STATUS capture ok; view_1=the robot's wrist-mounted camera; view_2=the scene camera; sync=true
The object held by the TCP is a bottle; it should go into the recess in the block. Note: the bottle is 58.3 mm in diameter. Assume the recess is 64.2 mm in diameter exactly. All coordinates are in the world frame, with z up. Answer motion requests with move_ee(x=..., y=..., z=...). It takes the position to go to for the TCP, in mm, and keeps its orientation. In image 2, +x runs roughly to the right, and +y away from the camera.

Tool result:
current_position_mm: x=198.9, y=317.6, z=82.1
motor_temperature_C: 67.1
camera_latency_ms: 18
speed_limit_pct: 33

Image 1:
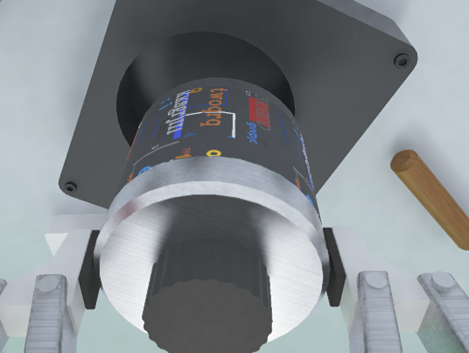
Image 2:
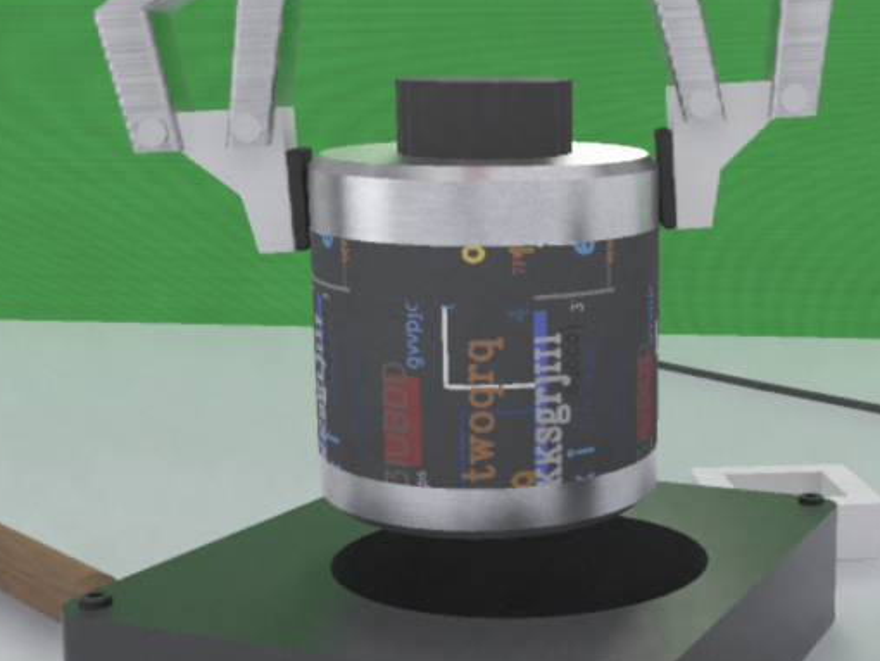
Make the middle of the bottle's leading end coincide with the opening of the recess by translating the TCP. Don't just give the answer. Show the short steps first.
Now at x=198.9, y=317.6, z=82.1
Move by x=6.1, y=-7.6, z=-10.3
x: 198.9 + 6.1 = 205.0
y: 317.6 - 7.6 = 310.0
z: 82.1 - 10.3 = 71.8
So: move_ee(x=205.0, y=310.0, z=71.8)
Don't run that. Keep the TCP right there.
move_ee(x=198.9, y=317.6, z=82.1)
